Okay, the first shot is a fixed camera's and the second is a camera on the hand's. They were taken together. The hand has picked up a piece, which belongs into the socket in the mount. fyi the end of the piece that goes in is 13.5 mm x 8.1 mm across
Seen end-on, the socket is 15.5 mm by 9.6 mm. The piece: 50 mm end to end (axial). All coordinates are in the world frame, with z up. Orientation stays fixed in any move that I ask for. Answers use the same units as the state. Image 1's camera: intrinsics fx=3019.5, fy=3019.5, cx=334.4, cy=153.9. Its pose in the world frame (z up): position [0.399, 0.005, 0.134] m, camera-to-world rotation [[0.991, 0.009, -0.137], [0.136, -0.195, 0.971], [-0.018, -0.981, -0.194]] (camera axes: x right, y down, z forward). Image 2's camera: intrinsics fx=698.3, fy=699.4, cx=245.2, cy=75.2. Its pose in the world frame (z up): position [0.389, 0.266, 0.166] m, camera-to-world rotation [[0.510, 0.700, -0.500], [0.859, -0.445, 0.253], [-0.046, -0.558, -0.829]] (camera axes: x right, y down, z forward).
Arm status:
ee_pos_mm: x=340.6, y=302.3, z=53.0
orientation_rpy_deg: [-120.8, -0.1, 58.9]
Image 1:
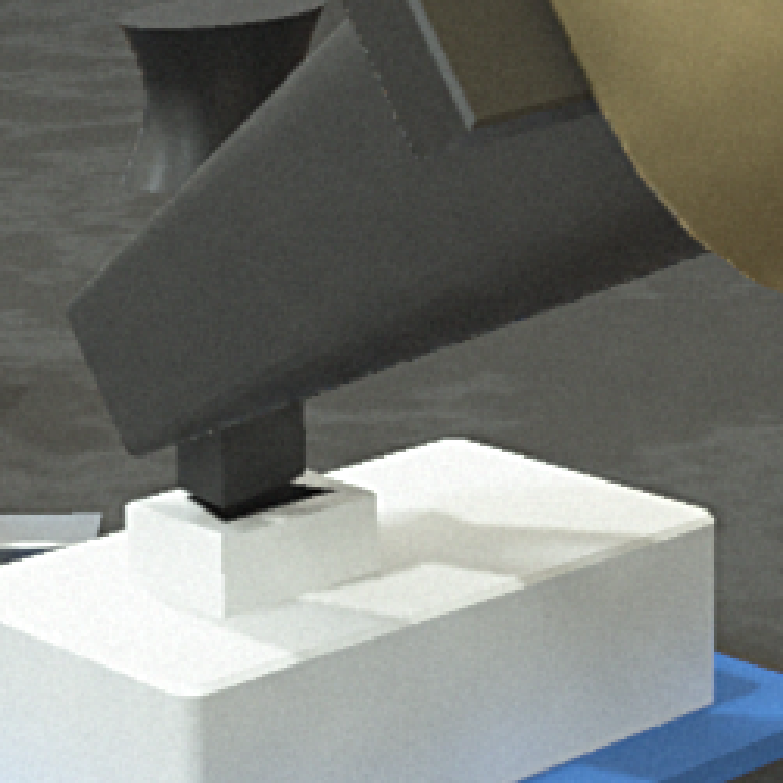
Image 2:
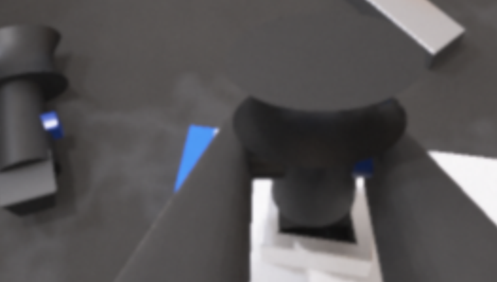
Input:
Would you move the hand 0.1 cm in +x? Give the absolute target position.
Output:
x=341.6, y=302.3, z=53.0
